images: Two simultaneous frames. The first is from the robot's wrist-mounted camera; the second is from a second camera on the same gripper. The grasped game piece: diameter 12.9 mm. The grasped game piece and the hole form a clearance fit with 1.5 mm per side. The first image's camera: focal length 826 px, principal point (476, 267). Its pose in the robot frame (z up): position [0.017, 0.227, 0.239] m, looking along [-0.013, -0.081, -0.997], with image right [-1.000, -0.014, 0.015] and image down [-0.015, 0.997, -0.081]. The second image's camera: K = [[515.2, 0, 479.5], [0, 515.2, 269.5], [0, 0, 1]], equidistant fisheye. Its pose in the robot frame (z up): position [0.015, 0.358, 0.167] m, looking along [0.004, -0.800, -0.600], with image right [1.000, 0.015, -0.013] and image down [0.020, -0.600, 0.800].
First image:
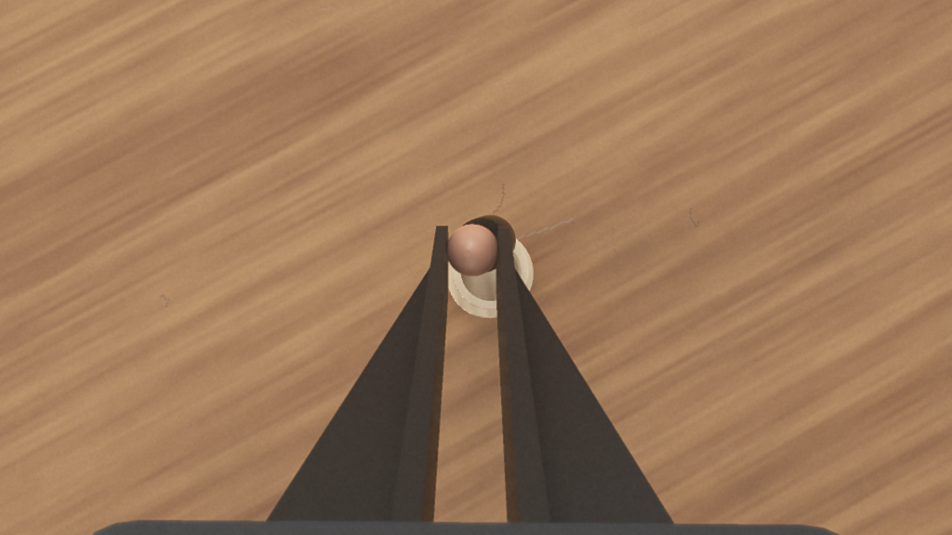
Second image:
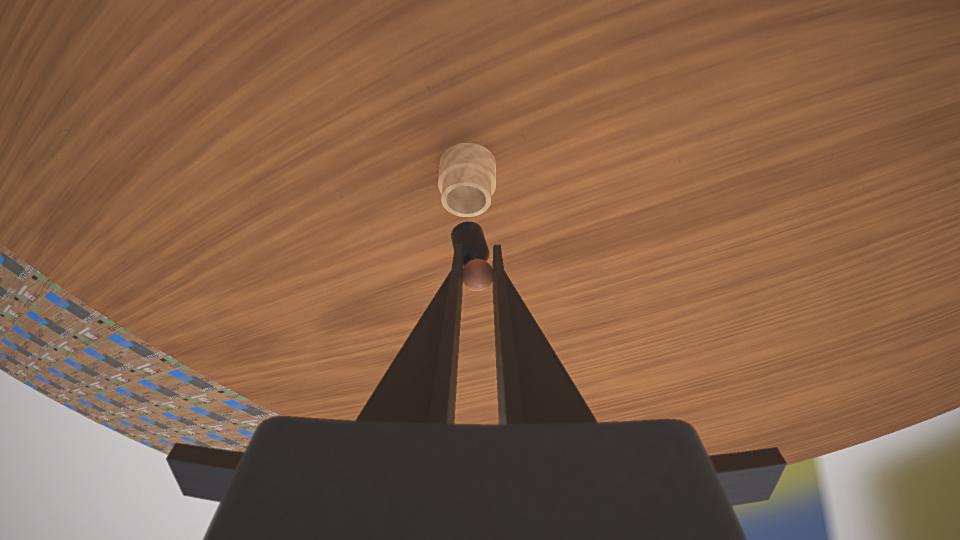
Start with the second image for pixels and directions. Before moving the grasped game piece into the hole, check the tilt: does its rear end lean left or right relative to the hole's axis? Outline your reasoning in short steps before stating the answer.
Leading end at (466, 233)
30 mm back along its center line: (480, 284)
If it were straight, that would be at (464, 297)
The difference has a component of 15.4 px right
At about 2.81 px/mm, that's 15.4 / 2.81 = 5.5 mm
Its rear end leans asin(5.5 / 30) = 11° that way, so its leading end points left
So: right
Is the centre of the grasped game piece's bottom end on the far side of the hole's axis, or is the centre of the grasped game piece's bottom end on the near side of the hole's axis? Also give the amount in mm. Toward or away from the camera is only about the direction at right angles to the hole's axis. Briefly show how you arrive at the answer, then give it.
Leading end at (466, 233), hole at (466, 200)
Gap along the axis ≈ 12.1 mm
Pushed straight in, it lands at (467, 211)
Its miss has a component of 11.4 px to the far side
Scale that way ≈ 1.71 px/mm
Offset = 11.4 / 1.71 = 6.7 mm
So: 6.7 mm to the far side
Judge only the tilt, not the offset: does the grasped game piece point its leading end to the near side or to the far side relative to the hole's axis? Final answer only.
far side
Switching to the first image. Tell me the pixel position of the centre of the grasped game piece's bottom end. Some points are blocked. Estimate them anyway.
(490, 240)
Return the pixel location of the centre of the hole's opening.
(490, 270)
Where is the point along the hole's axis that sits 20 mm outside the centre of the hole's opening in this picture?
(493, 264)
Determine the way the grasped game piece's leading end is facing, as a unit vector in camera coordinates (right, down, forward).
[0.18, -0.12, 0.98]
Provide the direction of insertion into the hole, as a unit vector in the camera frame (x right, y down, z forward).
[-0.01, 0.08, 1.00]
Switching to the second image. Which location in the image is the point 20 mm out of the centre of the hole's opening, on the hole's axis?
(464, 238)
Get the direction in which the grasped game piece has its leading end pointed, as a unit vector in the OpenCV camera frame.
[-0.18, -0.65, 0.74]
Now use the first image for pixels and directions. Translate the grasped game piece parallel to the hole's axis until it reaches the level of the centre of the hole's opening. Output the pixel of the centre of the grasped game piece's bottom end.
(489, 245)
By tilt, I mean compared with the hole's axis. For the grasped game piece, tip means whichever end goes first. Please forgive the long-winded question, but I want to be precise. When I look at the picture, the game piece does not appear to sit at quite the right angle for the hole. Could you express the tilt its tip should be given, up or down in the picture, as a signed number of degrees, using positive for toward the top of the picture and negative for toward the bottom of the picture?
-12°
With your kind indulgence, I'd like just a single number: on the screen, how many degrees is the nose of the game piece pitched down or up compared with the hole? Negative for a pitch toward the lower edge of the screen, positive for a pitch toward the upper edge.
+12°
